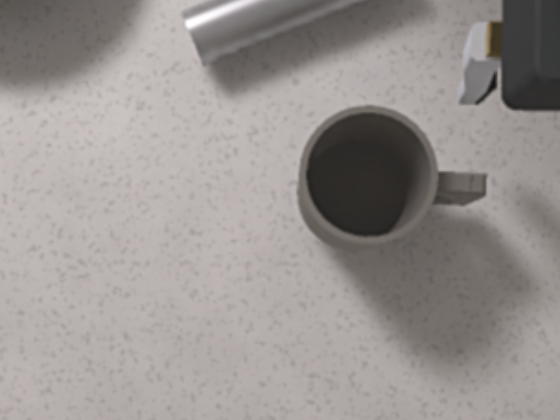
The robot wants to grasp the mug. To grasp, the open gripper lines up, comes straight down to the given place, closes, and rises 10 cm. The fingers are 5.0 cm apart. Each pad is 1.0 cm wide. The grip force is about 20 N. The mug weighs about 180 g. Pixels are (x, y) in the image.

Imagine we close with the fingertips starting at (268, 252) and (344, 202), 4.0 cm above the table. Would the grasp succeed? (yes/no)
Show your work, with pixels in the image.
Way in: clear.
The fingers overlap it by 4.2 cm from their tips.
Width at the pads: 0.4 cm
Once gripped, the pads press on it about 5° from head-on.
Weight: about 180 g
Center of mass: (371, 187), 3.8 cm horizontally from the middle of where it's gripped
The pads can hold that.
Answer: yes
